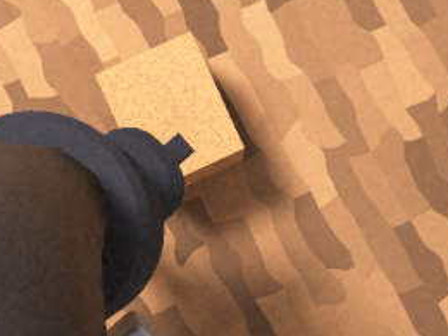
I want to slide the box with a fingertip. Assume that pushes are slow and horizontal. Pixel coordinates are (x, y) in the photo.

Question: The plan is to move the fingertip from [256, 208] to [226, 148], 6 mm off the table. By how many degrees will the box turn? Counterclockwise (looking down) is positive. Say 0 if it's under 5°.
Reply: 21
